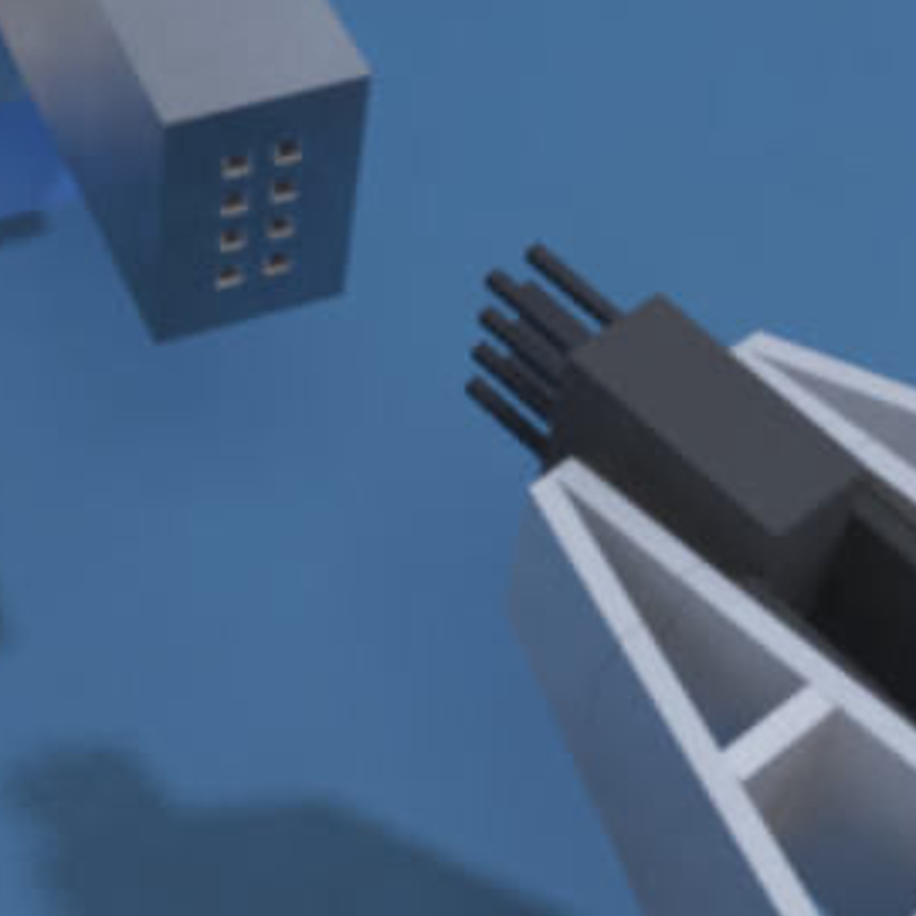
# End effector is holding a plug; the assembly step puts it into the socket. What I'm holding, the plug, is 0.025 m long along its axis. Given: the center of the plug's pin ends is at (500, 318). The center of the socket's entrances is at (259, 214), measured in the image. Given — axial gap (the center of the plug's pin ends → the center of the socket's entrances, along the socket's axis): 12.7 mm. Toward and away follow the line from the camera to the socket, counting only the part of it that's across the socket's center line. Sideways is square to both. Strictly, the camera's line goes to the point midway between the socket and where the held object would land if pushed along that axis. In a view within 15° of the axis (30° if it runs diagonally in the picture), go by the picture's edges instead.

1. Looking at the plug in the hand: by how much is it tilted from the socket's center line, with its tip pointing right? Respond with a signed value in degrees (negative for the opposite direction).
-16
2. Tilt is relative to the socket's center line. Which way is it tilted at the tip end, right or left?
left
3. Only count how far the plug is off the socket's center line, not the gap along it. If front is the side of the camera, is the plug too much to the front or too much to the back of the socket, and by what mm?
Too much to the back, 5.7 mm.
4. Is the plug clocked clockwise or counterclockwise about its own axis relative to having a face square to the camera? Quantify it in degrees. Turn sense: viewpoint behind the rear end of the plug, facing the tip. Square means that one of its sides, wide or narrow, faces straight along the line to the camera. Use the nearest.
clockwise, 35°
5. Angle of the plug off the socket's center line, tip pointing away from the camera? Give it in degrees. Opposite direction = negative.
-8
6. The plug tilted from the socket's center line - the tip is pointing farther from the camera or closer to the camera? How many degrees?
closer, 8°
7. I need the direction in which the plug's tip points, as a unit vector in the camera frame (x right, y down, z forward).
[-0.64, -0.61, 0.47]
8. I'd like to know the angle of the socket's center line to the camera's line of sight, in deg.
52°
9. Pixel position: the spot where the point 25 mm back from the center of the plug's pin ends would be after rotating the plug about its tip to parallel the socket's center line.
(685, 623)
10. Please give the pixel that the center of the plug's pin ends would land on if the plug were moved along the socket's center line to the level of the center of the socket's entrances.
(418, 183)
